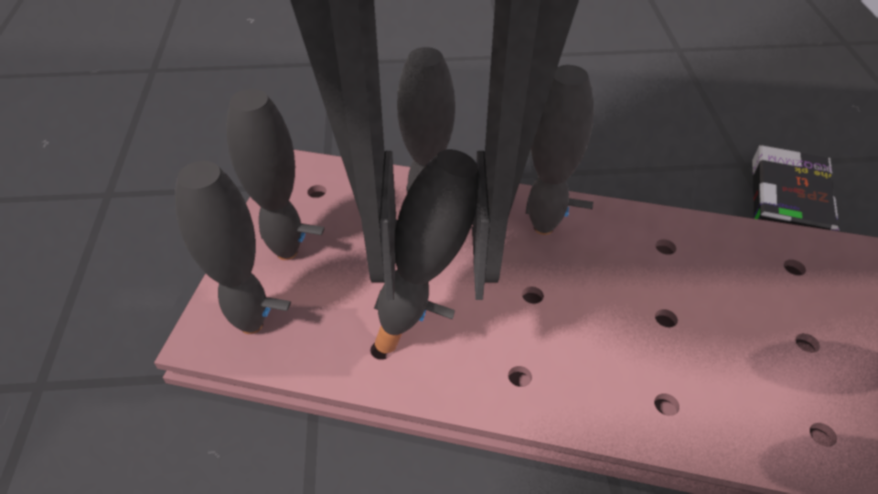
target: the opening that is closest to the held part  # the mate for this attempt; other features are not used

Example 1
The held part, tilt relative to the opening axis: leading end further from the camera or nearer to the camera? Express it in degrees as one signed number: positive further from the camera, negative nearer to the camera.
-2
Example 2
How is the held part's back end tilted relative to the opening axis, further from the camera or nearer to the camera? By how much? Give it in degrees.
further, 2 degrees
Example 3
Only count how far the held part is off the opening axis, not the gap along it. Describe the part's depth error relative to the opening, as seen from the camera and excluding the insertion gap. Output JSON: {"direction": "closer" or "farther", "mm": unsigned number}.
{"direction": "farther", "mm": 0.7}
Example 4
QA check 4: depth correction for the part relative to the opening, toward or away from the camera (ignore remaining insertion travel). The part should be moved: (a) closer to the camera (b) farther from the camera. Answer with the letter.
a
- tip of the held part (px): (385, 344)
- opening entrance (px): (381, 349)
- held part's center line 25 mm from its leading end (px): (416, 266)
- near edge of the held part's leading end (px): (386, 353)
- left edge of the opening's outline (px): (370, 351)
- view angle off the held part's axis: 38 degrees
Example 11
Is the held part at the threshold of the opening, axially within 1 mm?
yes
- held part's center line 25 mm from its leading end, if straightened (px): (378, 269)
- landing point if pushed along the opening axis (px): (385, 346)
